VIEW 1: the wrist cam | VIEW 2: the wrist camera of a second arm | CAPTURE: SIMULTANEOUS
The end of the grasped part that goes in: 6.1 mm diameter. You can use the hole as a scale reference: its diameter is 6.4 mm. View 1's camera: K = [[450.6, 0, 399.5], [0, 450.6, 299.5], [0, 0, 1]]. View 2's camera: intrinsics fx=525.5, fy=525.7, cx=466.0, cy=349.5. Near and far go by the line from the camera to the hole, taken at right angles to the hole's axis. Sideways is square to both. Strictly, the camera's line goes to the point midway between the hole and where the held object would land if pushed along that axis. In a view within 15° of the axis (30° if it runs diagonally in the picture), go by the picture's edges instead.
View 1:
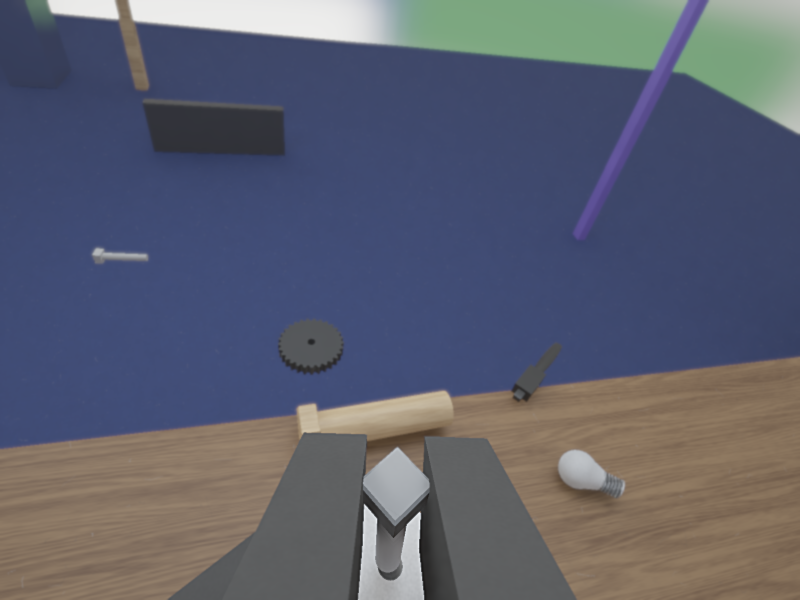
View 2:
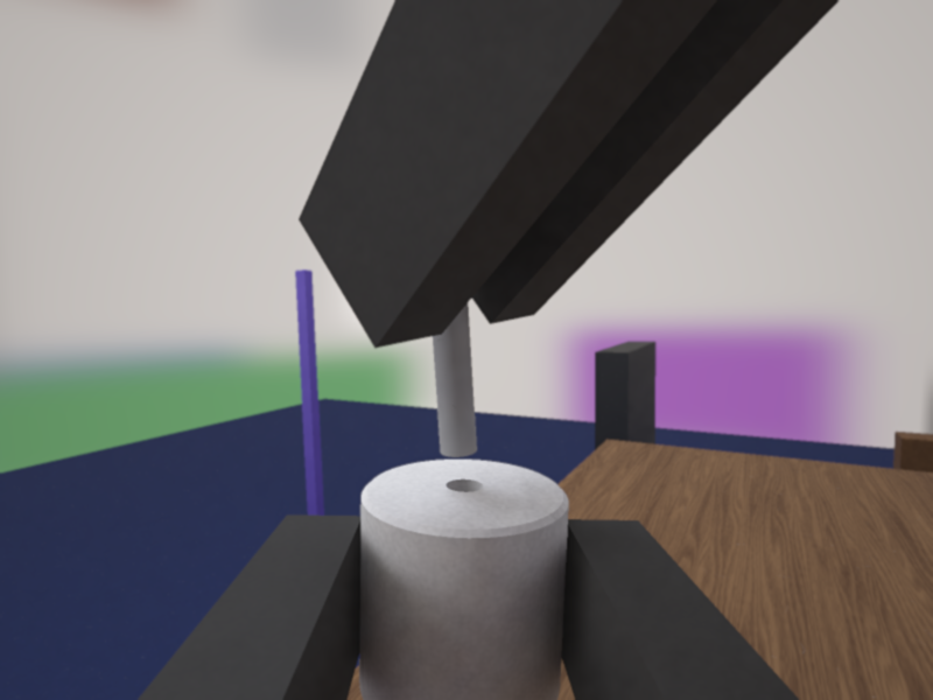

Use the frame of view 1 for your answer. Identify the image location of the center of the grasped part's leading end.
(387, 558)

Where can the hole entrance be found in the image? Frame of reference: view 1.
(390, 565)

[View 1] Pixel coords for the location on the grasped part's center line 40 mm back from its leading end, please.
(395, 491)

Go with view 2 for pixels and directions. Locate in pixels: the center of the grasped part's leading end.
(458, 450)

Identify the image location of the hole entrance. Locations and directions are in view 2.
(464, 485)

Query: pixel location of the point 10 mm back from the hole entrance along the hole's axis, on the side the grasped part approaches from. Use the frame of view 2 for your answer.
(466, 427)

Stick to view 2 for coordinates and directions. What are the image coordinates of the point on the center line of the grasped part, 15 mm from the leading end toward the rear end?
(452, 361)

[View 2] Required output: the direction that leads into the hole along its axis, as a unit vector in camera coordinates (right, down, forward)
[-0.03, 1.00, 0.09]

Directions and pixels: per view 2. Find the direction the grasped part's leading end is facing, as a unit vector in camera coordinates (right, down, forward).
[0.06, 0.98, 0.17]

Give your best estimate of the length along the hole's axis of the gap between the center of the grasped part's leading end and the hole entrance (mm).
6 mm

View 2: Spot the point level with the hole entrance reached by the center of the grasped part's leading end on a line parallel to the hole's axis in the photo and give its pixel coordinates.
(457, 487)

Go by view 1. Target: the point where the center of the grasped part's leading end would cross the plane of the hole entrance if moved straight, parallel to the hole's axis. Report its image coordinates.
(383, 565)

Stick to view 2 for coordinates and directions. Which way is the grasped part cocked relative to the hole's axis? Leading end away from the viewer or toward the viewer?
away

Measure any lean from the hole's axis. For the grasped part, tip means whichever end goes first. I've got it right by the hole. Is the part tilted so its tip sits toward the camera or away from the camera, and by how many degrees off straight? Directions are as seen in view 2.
Tip away from the camera, 5°

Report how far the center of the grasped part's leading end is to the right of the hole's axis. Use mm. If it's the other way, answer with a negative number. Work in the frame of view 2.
-1

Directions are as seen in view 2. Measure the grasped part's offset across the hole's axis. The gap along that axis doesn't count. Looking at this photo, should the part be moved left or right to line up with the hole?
It should be moved right.

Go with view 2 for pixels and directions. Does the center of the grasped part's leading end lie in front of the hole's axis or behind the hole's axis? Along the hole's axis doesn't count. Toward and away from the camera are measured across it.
in front

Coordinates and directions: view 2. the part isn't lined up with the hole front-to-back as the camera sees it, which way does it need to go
back, away from the camera

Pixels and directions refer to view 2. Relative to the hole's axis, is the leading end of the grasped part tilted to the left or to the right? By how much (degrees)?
right, 5 degrees
